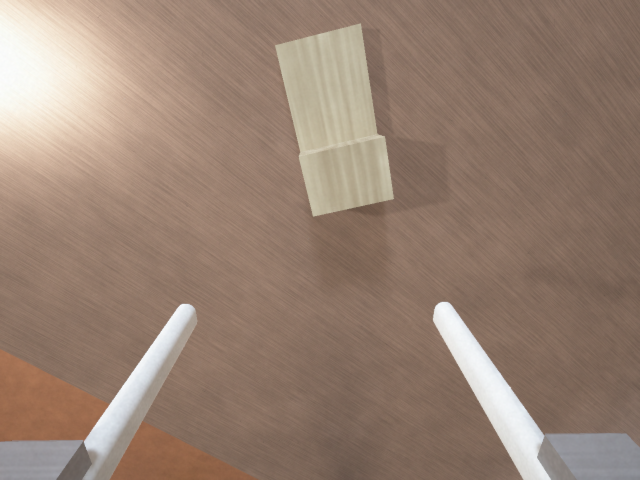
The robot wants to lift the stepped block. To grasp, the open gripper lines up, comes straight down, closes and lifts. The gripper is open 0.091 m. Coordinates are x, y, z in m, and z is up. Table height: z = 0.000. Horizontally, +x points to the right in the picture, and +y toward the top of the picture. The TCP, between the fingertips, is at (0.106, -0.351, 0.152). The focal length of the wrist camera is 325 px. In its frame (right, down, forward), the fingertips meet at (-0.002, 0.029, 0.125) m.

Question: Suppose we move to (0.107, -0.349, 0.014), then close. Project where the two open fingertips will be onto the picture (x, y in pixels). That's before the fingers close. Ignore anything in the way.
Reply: (257, 210) and (374, 209)

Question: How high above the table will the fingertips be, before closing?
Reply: 0.014 m

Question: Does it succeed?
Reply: No.

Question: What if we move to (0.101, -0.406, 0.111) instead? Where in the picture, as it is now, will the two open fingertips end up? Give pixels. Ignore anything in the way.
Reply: (226, 356) and (387, 355)

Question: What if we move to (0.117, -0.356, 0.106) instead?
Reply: (249, 272) and (423, 271)
